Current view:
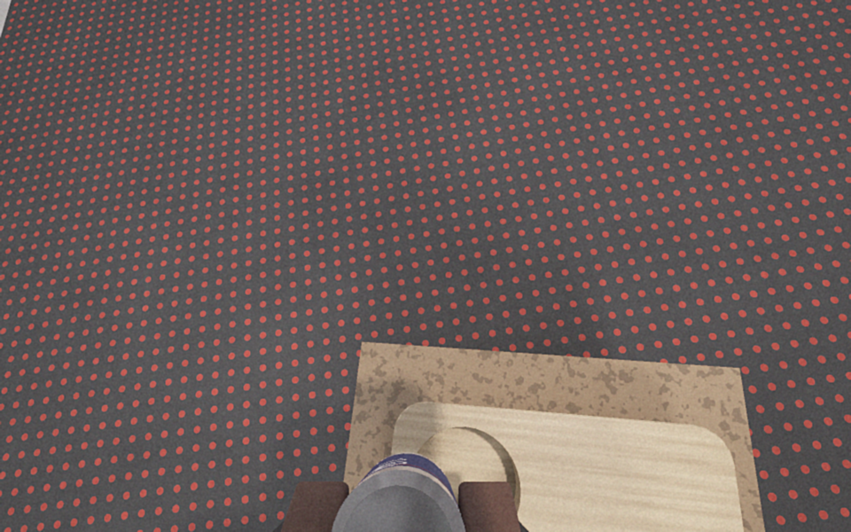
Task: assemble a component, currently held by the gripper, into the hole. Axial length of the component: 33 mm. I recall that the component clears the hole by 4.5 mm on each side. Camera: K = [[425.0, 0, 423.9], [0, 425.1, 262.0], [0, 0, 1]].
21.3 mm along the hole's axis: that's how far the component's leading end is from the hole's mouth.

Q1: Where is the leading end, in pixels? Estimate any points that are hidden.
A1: [406, 502]
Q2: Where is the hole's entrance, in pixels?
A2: [463, 486]
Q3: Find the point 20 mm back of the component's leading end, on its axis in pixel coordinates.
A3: [401, 526]
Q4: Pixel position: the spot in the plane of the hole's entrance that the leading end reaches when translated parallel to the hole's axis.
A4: [417, 487]
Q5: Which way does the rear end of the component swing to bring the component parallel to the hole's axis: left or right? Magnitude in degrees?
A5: left, 5.9°
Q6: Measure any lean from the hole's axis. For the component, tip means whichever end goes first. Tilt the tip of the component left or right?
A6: Right
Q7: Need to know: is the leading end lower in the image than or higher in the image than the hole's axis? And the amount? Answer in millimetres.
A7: 0 mm
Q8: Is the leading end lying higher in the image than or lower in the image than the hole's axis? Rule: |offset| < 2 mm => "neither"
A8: neither
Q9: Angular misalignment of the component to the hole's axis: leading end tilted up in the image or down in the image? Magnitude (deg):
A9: up, 0.7°
